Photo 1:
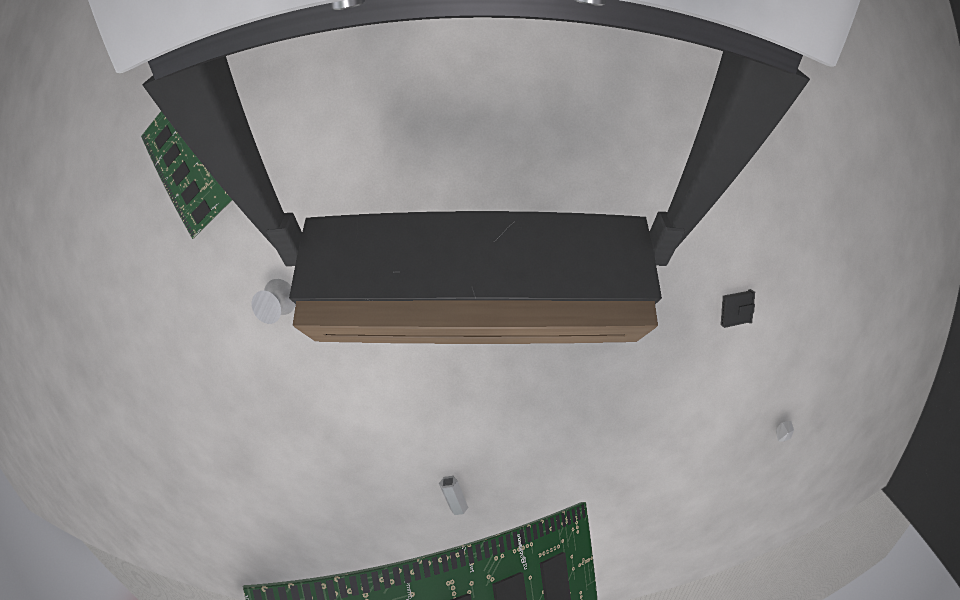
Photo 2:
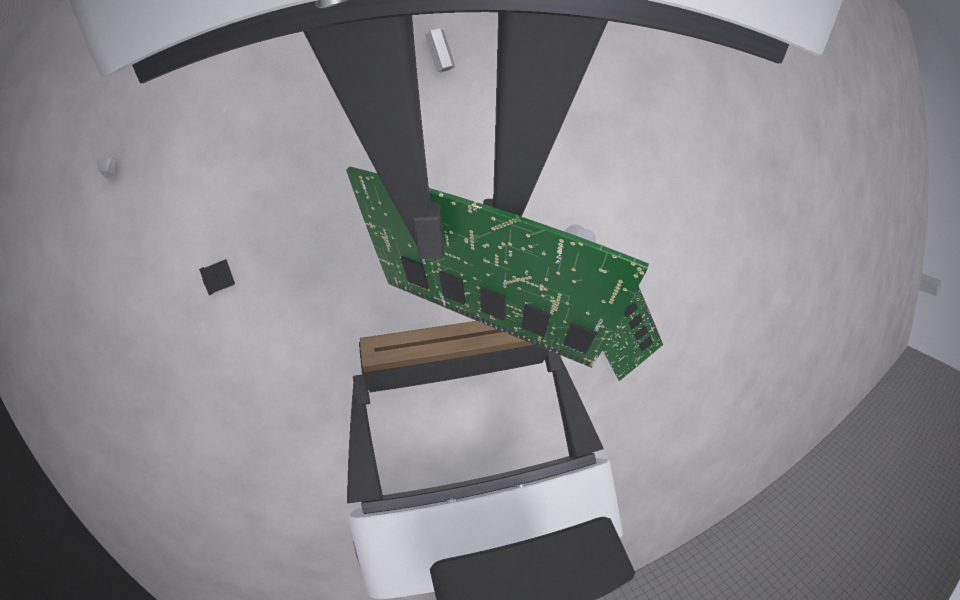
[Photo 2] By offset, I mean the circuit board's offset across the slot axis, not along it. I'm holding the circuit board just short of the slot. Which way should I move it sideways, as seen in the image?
Left.
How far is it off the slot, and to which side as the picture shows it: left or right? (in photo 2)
9.3 mm to the right
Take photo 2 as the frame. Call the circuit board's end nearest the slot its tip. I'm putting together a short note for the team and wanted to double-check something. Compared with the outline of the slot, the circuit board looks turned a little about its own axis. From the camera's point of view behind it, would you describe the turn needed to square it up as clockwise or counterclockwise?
Counterclockwise
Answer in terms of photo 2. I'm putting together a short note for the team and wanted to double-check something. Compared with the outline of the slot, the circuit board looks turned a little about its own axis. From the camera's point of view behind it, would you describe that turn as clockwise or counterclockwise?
Clockwise
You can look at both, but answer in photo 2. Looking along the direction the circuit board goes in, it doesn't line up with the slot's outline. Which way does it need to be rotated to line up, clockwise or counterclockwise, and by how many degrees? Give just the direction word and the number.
counterclockwise 39
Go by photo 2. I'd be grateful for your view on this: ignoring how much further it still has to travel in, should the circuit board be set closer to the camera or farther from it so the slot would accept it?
farther
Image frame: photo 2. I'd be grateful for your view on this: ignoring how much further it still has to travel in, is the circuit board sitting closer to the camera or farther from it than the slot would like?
closer
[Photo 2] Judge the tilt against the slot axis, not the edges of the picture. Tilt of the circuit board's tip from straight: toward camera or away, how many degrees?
Away, 2°
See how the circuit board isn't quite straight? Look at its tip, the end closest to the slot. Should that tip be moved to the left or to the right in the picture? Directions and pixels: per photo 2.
Left
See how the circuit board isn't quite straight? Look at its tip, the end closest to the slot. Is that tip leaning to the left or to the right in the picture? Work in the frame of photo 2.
Right
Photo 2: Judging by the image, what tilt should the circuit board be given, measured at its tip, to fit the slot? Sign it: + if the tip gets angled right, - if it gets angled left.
-7°
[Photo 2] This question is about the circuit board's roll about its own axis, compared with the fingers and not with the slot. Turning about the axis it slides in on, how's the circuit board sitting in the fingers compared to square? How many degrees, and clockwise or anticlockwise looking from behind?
28 degrees clockwise
